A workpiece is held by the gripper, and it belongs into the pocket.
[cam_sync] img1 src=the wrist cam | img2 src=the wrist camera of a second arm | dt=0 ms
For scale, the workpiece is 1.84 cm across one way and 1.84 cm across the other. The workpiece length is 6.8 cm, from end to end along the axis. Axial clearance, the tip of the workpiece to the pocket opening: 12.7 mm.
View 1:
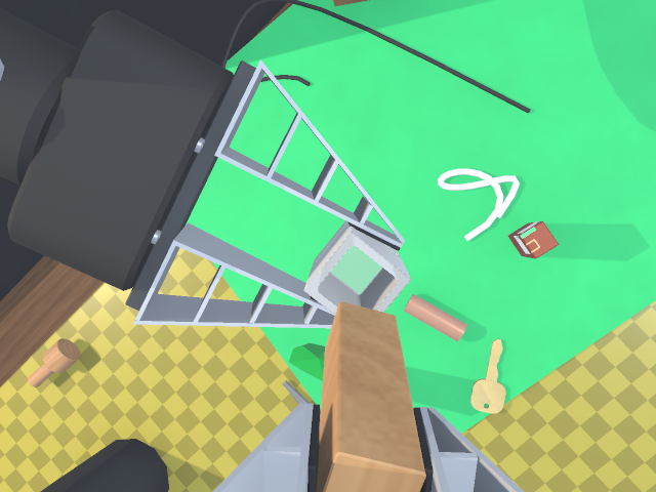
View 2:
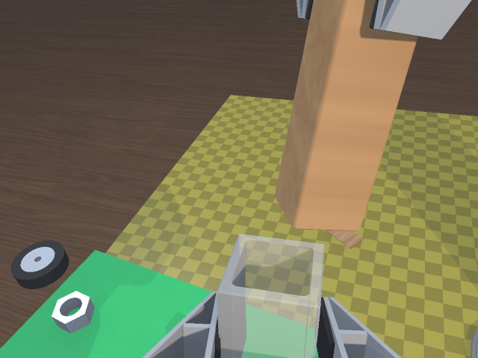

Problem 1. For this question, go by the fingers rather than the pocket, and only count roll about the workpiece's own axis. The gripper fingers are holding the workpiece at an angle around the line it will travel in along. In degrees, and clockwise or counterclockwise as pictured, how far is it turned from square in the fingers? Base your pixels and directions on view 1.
14 degrees, clockwise

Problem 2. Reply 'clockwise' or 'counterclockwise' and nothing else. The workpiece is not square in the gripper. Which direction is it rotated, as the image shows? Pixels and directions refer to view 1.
clockwise

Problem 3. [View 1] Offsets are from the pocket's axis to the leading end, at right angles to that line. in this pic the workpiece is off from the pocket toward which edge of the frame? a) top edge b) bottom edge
b

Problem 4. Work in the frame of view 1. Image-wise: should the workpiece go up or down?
Up

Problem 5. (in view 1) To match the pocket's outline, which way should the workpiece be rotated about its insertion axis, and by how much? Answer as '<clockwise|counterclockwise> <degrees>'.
clockwise 23

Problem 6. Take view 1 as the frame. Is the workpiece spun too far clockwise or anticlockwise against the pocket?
anticlockwise

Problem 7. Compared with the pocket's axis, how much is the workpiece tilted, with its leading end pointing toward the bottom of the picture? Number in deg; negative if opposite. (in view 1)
-10

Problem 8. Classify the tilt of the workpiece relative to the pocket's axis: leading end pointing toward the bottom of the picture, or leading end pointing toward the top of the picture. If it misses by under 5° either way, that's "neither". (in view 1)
Up

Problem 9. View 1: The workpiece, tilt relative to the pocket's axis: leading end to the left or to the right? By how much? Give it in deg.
1° left
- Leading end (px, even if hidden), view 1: (359, 333)
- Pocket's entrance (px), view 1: (357, 285)
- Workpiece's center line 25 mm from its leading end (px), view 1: (362, 377)
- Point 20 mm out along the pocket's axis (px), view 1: (358, 300)
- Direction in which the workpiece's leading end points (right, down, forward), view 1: [0.03, -0.33, 0.94]
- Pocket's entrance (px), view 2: (274, 265)
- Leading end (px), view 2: (314, 213)
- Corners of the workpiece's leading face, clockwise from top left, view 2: (275, 197), (332, 200), (358, 231), (293, 229)
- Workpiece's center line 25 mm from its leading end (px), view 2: (336, 123)
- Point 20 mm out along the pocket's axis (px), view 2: (276, 202)
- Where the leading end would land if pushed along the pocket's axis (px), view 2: (311, 251)
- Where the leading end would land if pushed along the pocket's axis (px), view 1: (359, 321)

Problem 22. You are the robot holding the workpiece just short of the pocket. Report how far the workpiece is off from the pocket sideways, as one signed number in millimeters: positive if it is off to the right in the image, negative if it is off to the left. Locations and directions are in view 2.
+9.8 mm

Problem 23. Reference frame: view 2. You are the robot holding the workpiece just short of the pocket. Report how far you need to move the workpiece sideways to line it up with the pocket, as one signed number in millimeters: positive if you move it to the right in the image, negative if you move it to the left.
-9.8 mm
